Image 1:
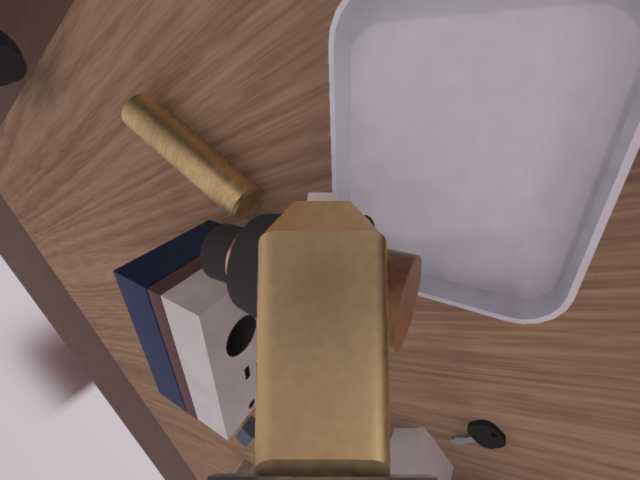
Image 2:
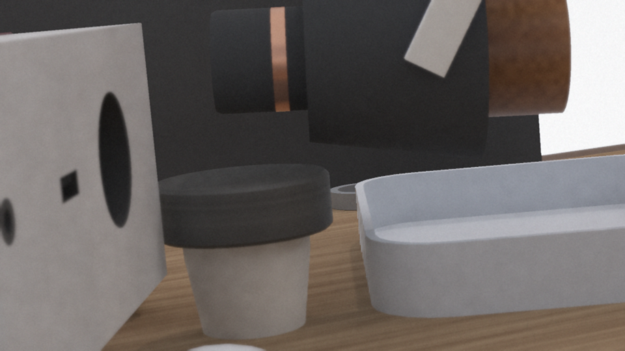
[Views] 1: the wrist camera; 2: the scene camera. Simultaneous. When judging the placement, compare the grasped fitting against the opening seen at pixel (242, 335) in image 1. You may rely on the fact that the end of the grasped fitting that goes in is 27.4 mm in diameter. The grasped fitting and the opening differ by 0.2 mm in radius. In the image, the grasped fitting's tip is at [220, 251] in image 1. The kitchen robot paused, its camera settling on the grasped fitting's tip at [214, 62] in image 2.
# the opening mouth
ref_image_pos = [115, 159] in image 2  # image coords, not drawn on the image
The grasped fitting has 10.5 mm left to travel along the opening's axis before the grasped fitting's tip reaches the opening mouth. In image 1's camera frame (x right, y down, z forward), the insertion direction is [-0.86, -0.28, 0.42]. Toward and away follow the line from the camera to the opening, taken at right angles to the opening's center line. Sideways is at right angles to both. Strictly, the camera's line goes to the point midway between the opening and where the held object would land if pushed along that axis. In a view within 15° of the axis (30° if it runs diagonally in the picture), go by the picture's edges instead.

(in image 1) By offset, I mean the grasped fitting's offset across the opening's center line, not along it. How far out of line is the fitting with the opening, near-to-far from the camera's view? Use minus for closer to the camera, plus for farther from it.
-72 mm
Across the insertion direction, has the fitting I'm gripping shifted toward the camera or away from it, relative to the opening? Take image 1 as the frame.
It has shifted toward the camera.
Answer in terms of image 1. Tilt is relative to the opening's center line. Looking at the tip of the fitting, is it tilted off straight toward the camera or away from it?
Away
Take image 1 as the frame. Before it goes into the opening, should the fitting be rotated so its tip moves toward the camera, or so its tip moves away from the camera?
It should be rotated so its tip moves toward the camera.
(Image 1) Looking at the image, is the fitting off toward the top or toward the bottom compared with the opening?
It's off toward the top of the image.
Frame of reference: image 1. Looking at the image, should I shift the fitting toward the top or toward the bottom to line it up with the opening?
Shift it toward the bottom of the image.
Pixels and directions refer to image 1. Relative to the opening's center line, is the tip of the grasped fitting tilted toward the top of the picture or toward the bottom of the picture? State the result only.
Down
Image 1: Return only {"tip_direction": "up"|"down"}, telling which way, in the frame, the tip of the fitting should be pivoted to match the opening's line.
{"tip_direction": "up"}
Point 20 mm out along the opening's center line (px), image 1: [266, 348]
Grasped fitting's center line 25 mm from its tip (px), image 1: [262, 262]
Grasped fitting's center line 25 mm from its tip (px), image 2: [308, 58]
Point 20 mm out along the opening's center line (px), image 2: [209, 152]
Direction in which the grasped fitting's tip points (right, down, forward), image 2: [-1.00, 0.05, 0.00]
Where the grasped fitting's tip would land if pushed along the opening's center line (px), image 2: [175, 66]
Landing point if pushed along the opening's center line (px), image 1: [205, 244]
